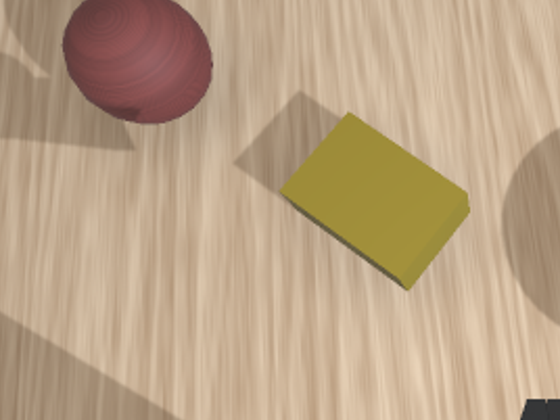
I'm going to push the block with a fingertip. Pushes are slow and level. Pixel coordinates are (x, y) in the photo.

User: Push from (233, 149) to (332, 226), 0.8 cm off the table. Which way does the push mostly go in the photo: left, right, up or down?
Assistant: right

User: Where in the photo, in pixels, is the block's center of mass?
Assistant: (378, 202)

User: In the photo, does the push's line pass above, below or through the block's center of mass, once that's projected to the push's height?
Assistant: Below it

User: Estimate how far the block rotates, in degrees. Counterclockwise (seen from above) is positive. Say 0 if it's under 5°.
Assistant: 31
